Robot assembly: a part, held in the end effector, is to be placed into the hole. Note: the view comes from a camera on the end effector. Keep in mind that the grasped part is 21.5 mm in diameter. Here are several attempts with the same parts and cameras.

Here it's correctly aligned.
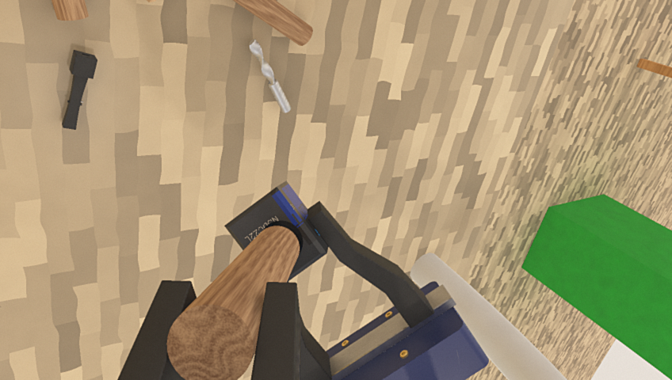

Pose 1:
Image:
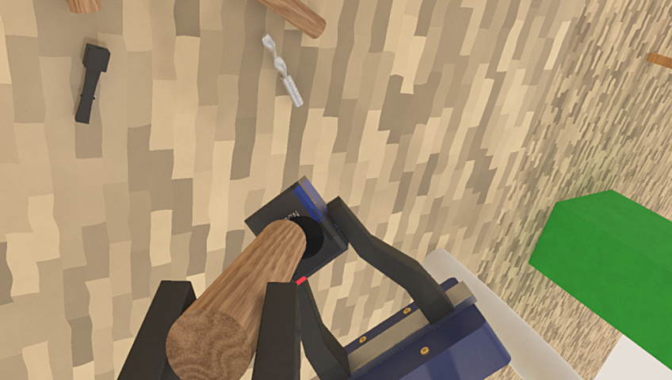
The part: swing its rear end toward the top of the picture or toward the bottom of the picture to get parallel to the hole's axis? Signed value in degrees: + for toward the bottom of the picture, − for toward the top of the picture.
-2

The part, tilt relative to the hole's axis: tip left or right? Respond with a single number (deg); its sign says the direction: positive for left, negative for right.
-1

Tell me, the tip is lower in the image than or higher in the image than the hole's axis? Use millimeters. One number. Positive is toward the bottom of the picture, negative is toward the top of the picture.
-0.2

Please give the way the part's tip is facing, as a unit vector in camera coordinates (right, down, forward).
[0.06, -0.14, 0.99]

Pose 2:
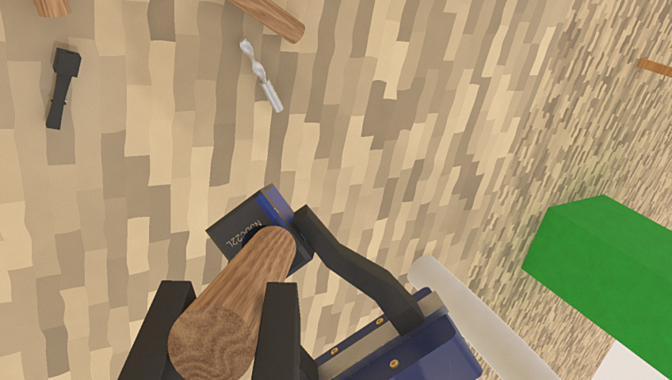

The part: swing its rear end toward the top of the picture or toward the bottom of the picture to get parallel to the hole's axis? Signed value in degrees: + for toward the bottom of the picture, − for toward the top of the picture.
0

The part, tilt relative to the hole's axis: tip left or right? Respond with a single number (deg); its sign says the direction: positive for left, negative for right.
1

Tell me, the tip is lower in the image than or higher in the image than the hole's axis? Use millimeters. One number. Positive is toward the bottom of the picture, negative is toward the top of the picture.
-0.4

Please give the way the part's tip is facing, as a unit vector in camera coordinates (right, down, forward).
[0.01, -0.10, 0.99]

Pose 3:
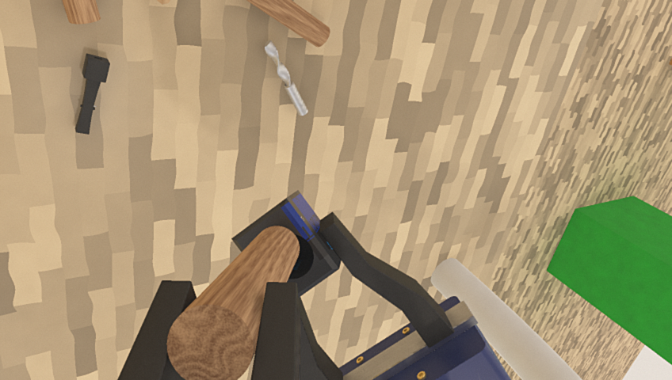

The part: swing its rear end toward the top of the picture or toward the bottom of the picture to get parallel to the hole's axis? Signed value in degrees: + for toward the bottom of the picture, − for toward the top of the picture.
0

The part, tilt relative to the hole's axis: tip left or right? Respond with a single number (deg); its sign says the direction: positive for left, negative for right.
3

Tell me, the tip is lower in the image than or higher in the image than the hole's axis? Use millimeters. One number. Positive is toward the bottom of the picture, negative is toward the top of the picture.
-4.1

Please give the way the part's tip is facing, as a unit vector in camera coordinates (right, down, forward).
[0.02, -0.10, 0.99]

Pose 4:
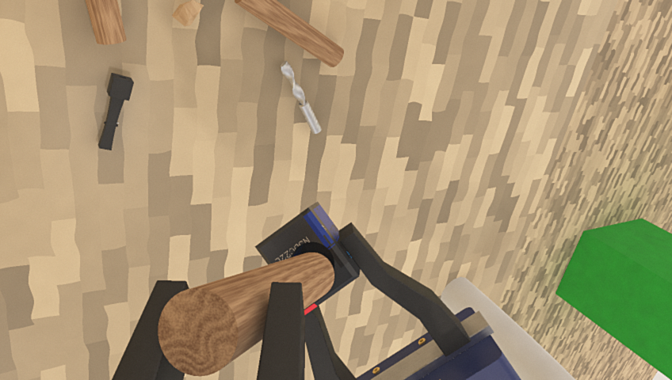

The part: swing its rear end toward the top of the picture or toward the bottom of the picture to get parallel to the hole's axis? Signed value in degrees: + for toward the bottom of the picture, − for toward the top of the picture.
6

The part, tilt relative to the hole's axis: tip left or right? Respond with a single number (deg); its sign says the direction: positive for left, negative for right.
-7

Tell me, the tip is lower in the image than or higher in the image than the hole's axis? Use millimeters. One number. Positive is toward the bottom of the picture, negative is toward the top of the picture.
3.1

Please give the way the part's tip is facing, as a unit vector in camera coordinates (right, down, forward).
[0.20, 0.04, 0.98]

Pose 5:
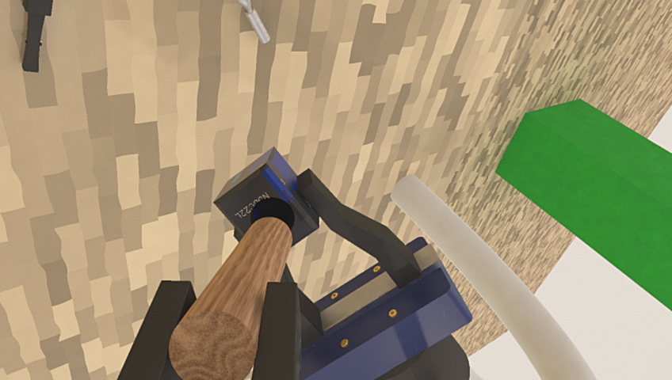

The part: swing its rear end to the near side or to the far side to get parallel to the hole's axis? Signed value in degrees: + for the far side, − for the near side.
8

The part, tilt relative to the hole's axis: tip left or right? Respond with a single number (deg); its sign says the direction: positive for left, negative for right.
-3

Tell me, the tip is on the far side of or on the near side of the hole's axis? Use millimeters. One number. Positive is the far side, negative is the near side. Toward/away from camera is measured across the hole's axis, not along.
5.4

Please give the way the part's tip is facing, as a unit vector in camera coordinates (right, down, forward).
[-0.01, -0.15, 0.99]

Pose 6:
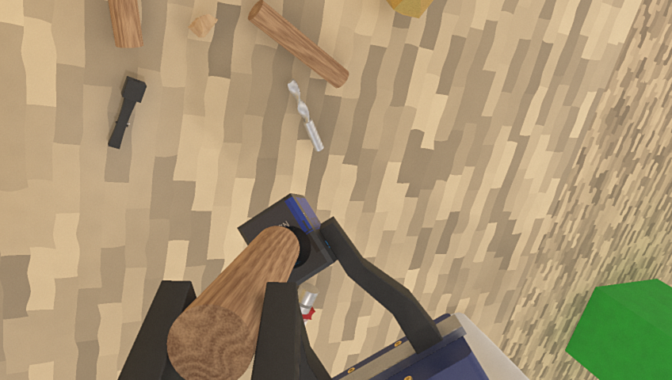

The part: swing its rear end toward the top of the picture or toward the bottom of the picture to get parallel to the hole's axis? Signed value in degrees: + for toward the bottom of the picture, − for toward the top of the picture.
-8

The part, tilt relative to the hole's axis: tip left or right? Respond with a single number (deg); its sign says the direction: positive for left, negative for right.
5

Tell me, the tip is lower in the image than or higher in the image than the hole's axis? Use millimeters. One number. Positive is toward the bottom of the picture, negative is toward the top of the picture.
-1.0

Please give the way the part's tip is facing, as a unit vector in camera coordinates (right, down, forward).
[0.02, -0.10, 0.99]

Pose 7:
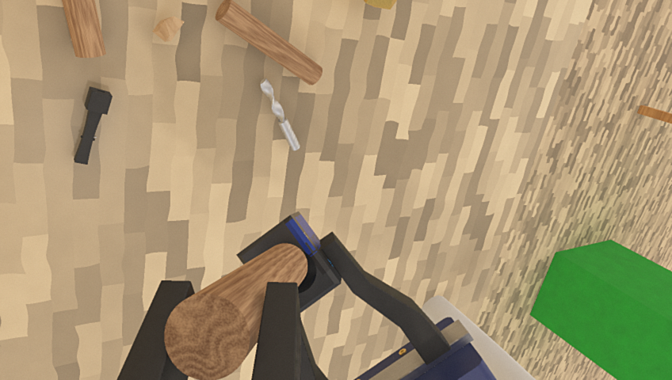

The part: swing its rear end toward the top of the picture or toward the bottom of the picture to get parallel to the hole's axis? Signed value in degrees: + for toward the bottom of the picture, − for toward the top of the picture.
0

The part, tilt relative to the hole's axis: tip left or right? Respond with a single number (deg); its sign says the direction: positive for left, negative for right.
-2

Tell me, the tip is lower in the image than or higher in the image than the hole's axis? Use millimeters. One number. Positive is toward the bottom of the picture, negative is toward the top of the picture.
-4.2

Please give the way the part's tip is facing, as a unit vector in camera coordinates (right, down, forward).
[0.06, 0.00, 1.00]
